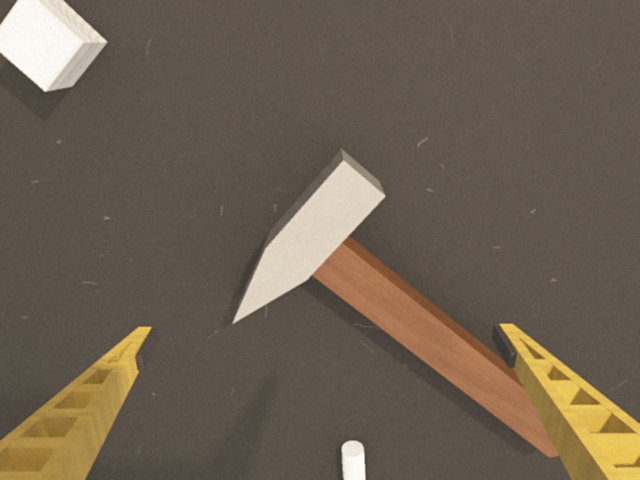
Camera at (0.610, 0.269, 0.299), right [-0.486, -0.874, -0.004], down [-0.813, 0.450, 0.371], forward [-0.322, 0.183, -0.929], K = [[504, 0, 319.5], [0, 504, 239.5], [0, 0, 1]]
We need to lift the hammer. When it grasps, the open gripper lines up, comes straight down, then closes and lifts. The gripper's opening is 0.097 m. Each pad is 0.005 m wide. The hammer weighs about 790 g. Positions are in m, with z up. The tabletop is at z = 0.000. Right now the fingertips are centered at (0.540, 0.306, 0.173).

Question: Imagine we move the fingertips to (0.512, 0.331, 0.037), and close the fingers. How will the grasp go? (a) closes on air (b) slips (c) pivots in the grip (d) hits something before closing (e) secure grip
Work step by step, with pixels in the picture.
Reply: Open fingertips: (223, 259) and (394, 257)
Their height above the table: 0.037 m
Way in: clear.
Between the pads: nothing. They close 0.006 m short of it.
Answer: a
